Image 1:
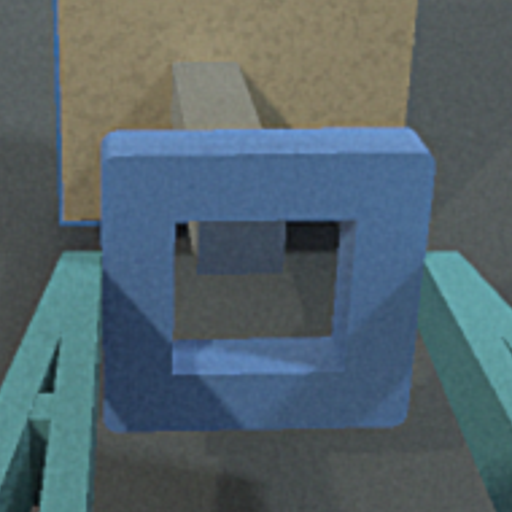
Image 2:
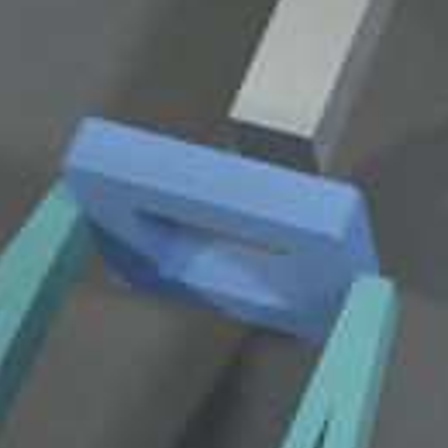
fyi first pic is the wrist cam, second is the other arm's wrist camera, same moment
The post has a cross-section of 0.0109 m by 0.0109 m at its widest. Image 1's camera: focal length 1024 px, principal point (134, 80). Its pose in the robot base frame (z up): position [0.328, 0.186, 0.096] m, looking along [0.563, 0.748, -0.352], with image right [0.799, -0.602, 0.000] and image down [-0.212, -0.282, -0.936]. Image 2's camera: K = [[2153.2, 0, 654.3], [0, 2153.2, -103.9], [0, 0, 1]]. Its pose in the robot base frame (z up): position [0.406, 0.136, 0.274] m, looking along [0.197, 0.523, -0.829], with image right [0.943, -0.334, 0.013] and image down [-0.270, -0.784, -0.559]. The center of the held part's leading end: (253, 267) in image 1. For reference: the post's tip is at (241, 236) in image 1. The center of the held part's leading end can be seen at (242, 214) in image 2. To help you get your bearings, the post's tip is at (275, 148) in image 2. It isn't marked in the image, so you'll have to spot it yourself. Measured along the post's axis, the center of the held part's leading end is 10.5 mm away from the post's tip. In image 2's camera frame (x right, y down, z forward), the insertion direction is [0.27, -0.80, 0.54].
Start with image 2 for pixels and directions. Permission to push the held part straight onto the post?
Yes. It's lined up and straight, so push it straight on.

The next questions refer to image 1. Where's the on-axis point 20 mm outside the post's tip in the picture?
(266, 329)

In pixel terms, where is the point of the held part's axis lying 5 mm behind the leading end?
(260, 291)

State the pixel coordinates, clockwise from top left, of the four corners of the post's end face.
(199, 197), (287, 196), (283, 273), (197, 275)

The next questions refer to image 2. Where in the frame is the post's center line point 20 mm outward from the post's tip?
(214, 291)

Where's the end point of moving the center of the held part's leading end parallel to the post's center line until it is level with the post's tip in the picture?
(273, 141)

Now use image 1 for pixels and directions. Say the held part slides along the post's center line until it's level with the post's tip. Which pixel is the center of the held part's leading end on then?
(241, 223)
